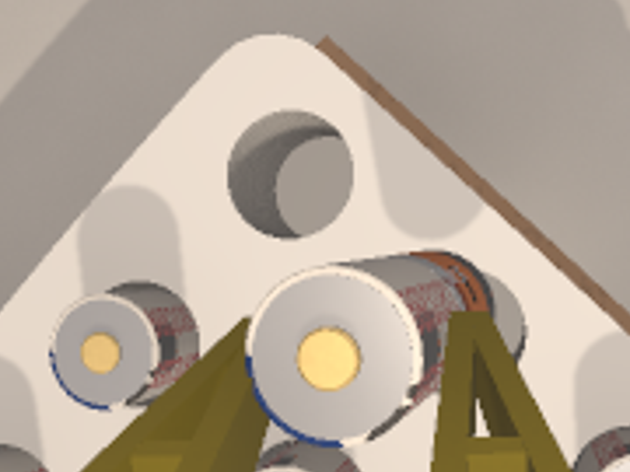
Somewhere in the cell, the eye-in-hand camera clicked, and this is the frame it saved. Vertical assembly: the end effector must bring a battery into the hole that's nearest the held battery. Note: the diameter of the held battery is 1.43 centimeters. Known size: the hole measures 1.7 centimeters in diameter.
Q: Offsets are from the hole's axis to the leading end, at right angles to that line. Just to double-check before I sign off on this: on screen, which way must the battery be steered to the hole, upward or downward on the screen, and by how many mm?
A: Downward, 3.3 mm
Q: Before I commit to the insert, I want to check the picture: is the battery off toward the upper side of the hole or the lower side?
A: It's off toward the upper side in the picture.
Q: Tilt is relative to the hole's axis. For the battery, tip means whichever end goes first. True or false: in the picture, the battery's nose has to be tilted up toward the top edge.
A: False
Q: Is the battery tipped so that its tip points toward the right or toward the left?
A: Its tip points toward the right.
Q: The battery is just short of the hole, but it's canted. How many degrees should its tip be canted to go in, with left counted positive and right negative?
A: +6°
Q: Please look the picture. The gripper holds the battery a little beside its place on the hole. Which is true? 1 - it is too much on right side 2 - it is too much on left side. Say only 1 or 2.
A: 2
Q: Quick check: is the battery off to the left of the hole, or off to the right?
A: It's off to the left.
